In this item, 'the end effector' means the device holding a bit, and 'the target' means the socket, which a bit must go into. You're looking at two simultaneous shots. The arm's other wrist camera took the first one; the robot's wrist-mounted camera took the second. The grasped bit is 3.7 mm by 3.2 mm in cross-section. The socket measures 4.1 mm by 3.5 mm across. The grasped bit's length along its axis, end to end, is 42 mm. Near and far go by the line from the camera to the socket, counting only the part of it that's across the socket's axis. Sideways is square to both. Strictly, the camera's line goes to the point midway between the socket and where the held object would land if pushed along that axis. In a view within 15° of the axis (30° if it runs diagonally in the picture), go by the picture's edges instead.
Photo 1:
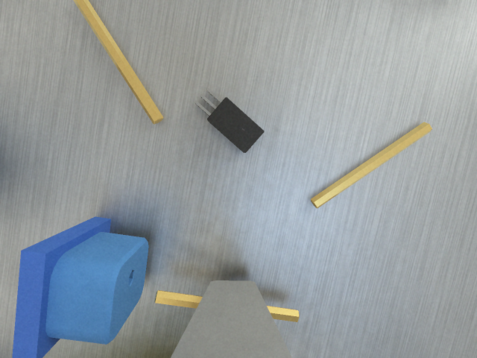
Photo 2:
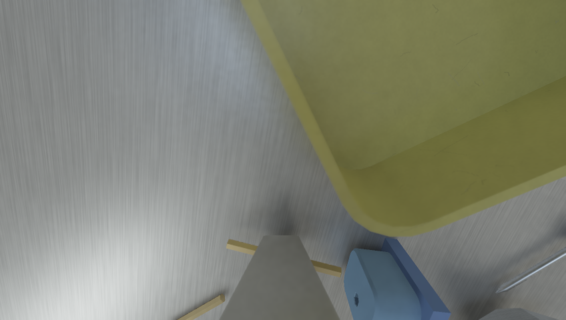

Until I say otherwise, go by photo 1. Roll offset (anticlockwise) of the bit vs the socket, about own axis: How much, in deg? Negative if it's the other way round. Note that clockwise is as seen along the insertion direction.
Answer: 6

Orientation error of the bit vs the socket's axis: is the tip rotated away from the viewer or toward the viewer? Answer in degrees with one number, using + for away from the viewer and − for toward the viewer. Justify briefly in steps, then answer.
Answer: If it were straight, the bit would be seen about 80° from end-on
It's seen about 87° from end-on
Its rear end leans 87 - 80 = 7° away from the viewer, so its tip points toward the viewer
=> -7

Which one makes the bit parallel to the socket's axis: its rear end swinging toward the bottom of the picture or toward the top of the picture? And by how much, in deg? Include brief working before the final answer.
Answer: Tip at (155, 296)
30 mm back along its center line: (257, 310)
If it were straight, that would be at (260, 310)
The difference has a component of 0.9 px toward the bottom of the picture
At about 3.77 px/mm, that's 0.9 / 3.77 = 0.2 mm
Its rear end leans asin(0.2 / 30) = 0° that way
=> 0°

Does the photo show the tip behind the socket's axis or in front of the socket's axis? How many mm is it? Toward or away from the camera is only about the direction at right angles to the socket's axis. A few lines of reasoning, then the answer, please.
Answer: Photo 1: tip at (155, 296), socket at (131, 278)
Photo 2: tip at (340, 272), socket at (356, 299)
Let g be the gap along the axis, d the offset away from photo 1's camera, and s the offset downward in photo 1
s ≈ 3.7 mm
In photo 1 it looks 7.6 mm out along the axis: 0.97 g + 0.26 d - 0.01 s = 7.6
In photo 2 it looks -7.8 mm across the axis (down is positive): -0.97 d - 0.25 s = -7.8
Solving: g = 6.0 mm, d = 7.1 mm
=> 7.1 mm behind
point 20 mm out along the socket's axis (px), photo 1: (206, 288)
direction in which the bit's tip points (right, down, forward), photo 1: [-0.97, -0.20, -0.14]
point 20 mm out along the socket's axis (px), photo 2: (300, 293)
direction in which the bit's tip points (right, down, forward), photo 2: [0.97, 0.23, -0.03]
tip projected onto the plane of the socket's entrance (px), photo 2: (356, 274)
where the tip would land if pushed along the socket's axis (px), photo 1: (134, 293)

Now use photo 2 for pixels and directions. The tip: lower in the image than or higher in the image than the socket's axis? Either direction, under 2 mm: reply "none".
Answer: higher

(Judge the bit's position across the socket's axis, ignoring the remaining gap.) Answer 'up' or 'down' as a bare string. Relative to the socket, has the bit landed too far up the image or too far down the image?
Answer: up

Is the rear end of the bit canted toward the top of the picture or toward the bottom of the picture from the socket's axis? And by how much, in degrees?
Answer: 7° up

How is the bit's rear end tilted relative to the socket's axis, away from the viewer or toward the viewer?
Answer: away

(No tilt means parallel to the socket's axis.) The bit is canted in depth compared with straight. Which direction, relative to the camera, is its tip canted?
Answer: Toward the camera
